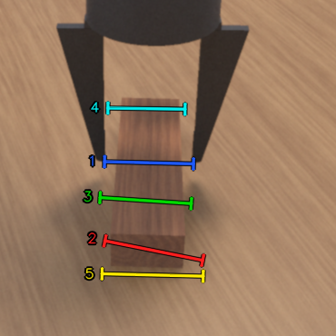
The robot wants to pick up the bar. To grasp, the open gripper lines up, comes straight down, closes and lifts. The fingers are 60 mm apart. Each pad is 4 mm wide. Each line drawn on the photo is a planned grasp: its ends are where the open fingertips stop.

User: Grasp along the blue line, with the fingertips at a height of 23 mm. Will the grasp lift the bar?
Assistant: Yes
